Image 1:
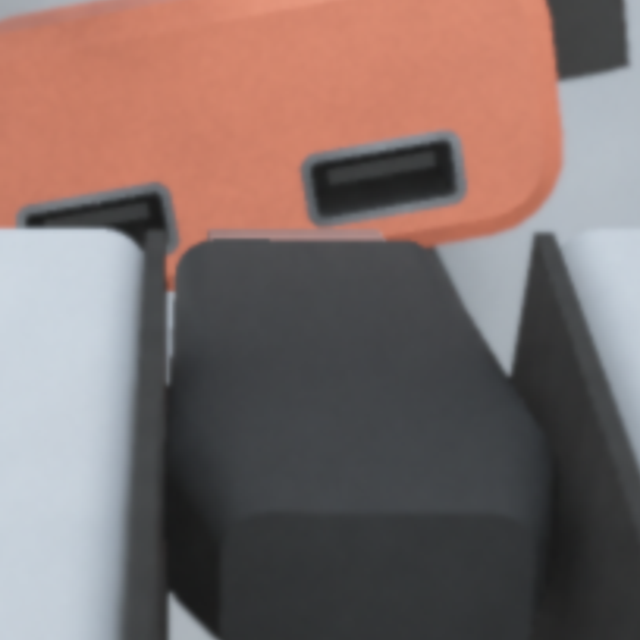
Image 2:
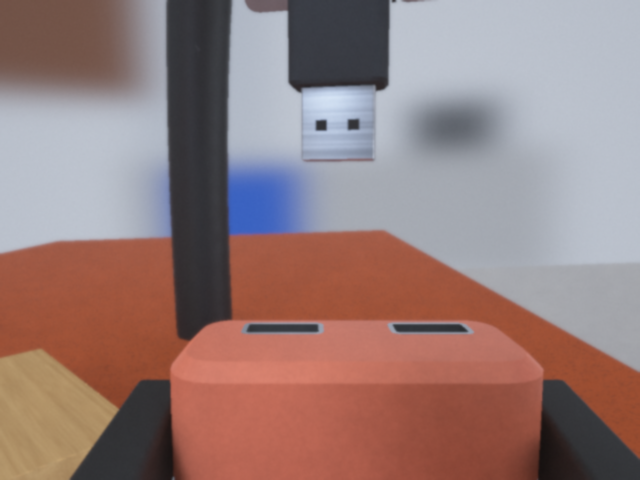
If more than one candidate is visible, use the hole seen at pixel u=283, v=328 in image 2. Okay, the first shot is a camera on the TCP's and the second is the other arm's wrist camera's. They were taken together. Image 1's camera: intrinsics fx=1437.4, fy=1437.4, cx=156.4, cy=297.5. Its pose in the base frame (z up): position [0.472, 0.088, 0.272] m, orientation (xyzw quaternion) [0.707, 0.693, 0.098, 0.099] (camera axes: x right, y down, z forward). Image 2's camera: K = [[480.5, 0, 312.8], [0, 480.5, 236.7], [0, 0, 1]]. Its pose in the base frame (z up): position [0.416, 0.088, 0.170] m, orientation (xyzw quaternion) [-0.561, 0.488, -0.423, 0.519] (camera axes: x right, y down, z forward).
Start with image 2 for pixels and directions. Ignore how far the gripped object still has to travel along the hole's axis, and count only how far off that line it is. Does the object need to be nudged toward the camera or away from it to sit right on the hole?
Away from it
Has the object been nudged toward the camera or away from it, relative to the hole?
Toward it
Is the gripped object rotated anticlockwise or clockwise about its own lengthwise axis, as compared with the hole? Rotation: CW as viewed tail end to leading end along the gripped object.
Clockwise
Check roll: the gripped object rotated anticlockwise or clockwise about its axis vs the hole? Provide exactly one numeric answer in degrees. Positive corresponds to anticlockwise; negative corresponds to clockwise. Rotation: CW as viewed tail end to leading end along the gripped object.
-10
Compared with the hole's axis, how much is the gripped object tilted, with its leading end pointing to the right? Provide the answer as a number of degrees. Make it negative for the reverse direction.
0
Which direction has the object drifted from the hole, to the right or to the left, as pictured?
It has drifted to the right.
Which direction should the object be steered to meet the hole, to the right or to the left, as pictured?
It should be steered to the left.
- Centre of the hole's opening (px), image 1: (383, 179)
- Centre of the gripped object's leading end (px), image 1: (292, 258)
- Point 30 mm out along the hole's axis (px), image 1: (436, 266)
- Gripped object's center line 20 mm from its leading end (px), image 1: (315, 349)
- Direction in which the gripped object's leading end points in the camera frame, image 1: [0.03, -0.28, 0.96]
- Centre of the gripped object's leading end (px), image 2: (338, 161)
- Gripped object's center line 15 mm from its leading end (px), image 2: (339, 69)
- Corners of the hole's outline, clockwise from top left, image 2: (249, 324), (318, 324), (318, 332), (245, 332)
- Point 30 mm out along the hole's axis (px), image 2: (281, 158)
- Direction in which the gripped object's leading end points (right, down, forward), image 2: [0.00, 0.99, 0.10]
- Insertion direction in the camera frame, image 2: [0.00, 0.99, 0.10]
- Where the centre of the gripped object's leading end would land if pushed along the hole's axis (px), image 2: (338, 332)
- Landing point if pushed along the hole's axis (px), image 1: (272, 174)
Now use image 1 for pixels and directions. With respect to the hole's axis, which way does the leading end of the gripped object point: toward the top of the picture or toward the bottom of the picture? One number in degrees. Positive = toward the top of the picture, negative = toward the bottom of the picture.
0
